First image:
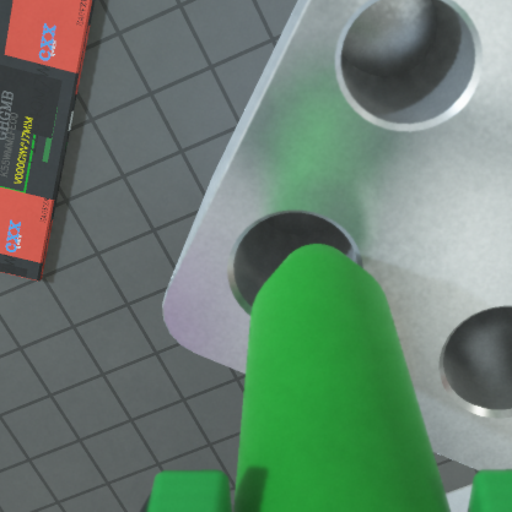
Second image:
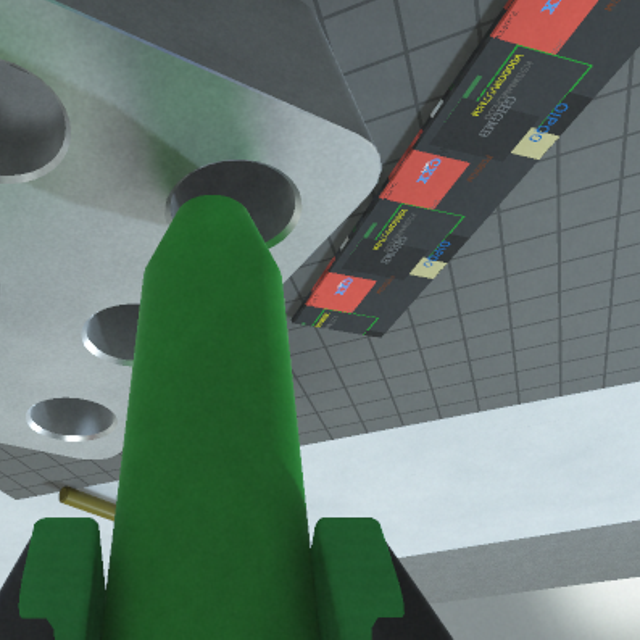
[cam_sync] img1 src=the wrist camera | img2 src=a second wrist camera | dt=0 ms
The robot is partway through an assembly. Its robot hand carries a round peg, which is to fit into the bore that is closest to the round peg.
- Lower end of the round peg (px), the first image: (316, 278)
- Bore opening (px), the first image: (295, 272)
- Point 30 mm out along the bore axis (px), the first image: (287, 393)
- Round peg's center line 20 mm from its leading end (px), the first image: (323, 348)
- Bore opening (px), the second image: (233, 212)
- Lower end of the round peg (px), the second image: (212, 221)
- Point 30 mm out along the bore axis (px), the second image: (250, 364)
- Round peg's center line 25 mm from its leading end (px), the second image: (211, 350)
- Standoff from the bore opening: 2 mm
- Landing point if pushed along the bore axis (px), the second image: (212, 212)
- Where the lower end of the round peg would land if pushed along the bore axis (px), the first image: (316, 271)
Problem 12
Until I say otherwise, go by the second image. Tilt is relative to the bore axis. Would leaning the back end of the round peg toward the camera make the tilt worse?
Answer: No
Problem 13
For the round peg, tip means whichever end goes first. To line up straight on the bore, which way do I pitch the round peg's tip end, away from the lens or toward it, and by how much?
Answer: Away from the lens, 2.3°
